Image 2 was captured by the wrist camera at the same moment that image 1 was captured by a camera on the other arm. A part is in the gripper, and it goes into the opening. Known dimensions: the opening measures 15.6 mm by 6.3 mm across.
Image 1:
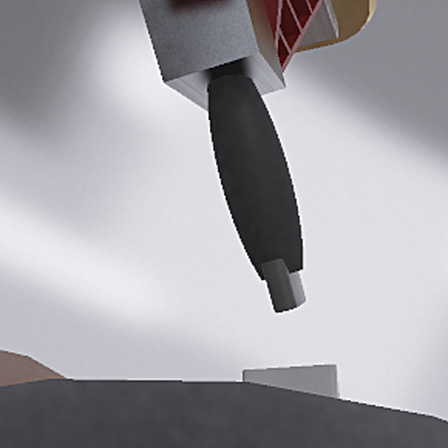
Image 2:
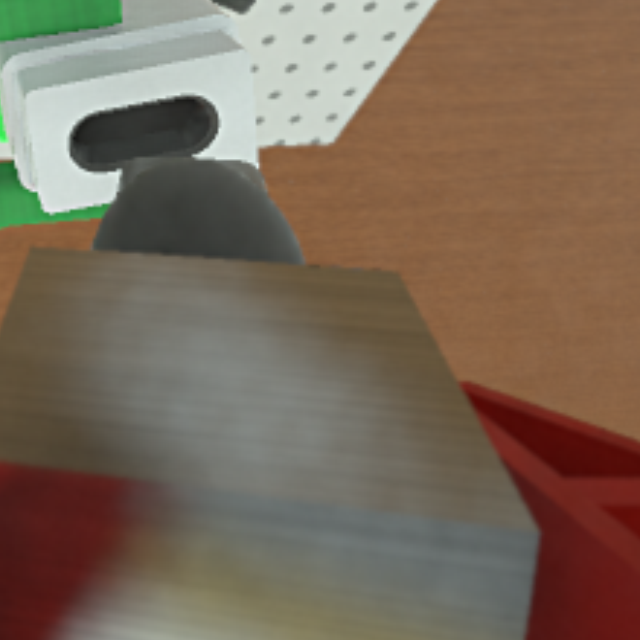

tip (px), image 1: [291, 306]
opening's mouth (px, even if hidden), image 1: [295, 369]
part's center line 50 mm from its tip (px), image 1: [215, 32]
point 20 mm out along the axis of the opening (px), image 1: [289, 265]
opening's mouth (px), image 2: [143, 134]
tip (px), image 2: [190, 178]
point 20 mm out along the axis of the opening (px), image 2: [198, 220]
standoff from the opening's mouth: 12.2 mm
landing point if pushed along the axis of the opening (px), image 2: [157, 130]
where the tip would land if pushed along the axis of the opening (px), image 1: [295, 370]

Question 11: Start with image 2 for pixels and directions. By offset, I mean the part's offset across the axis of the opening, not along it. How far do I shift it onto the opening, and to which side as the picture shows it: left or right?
1.6 mm to the left

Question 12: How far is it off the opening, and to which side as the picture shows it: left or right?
1.6 mm to the right

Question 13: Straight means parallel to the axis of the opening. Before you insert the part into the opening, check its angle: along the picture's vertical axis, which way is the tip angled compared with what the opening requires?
Down

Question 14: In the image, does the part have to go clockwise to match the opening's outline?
No.

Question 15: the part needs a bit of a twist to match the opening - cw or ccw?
ccw

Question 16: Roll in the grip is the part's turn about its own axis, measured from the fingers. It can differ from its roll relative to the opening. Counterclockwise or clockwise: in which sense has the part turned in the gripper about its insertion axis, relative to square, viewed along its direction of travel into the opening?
Counterclockwise
